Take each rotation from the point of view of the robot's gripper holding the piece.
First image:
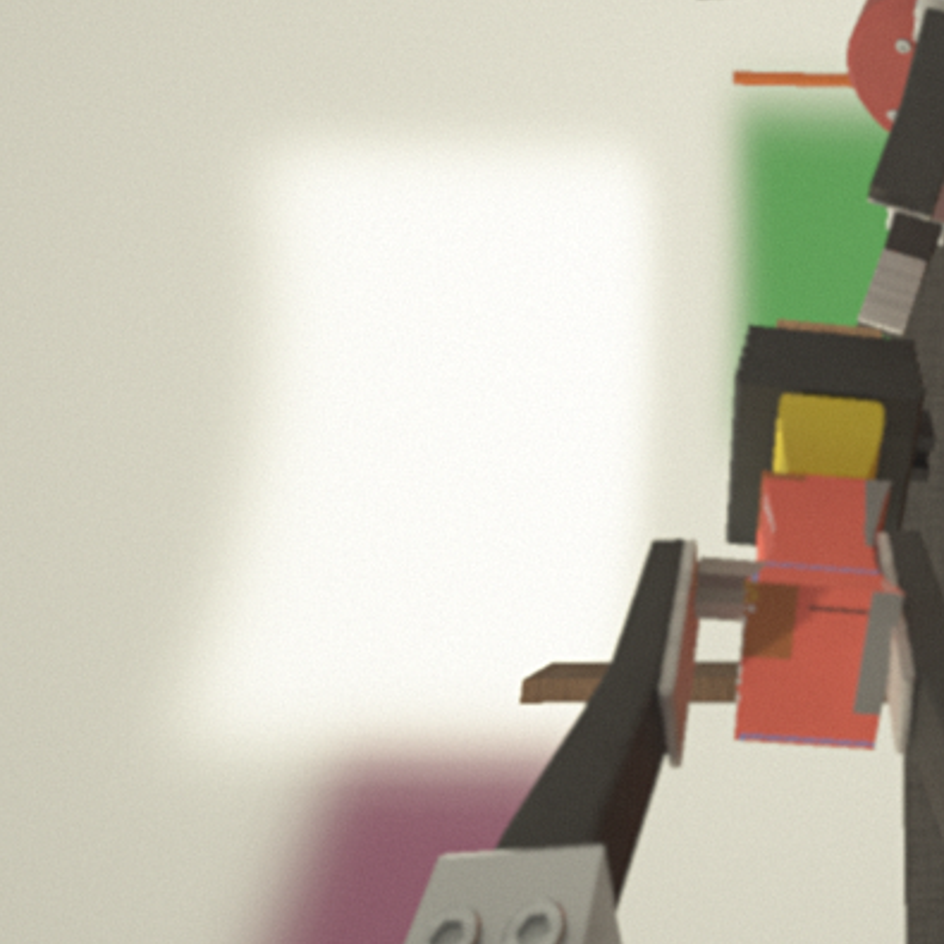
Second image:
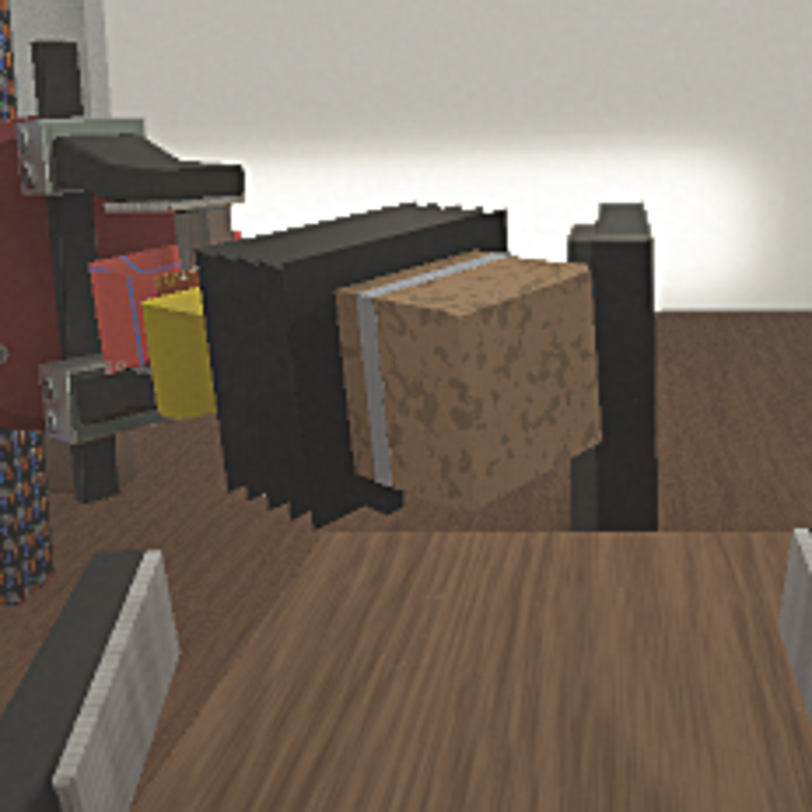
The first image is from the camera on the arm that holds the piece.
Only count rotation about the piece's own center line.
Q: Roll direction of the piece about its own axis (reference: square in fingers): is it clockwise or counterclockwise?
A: Clockwise

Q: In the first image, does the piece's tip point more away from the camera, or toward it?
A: Away

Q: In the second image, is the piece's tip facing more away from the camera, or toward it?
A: Toward
